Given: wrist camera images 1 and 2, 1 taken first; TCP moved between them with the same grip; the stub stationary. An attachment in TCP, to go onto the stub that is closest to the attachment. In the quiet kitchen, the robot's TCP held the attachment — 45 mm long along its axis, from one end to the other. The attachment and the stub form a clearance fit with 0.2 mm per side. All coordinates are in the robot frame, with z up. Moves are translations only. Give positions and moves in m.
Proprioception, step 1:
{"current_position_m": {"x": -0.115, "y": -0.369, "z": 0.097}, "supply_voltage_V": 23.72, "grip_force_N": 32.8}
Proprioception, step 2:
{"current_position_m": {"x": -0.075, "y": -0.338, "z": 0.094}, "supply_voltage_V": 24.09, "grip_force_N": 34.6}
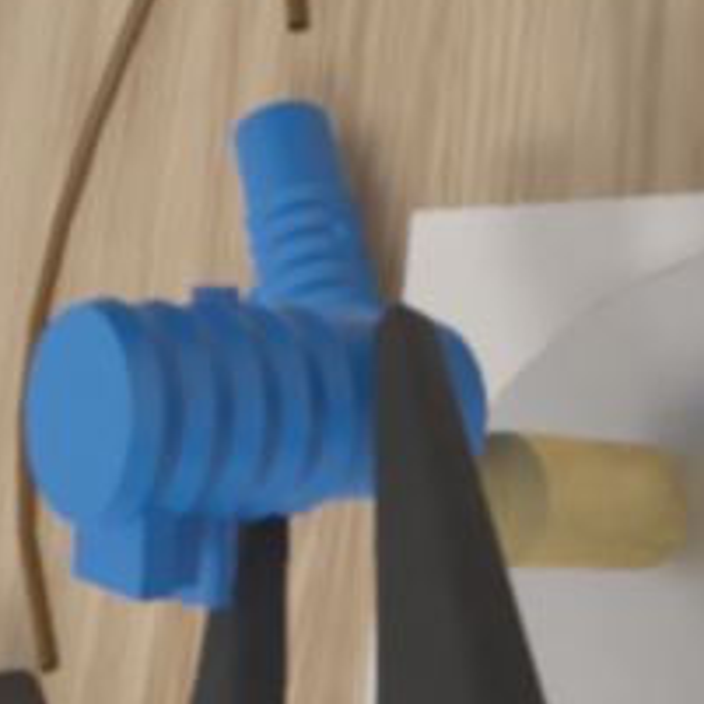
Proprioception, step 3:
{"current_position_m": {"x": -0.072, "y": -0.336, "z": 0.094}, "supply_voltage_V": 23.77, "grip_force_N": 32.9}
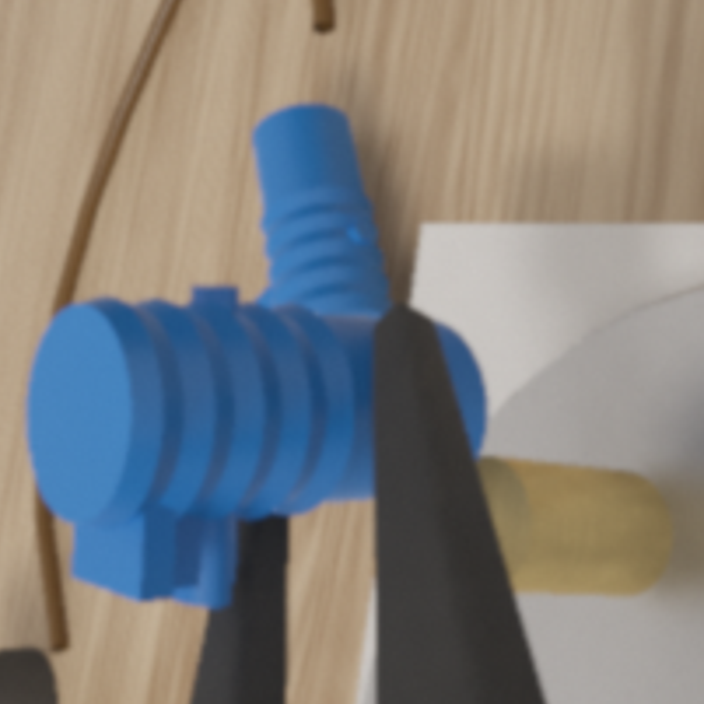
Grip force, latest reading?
32.9 N

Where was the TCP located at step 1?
{"x": -0.115, "y": -0.369, "z": 0.097}
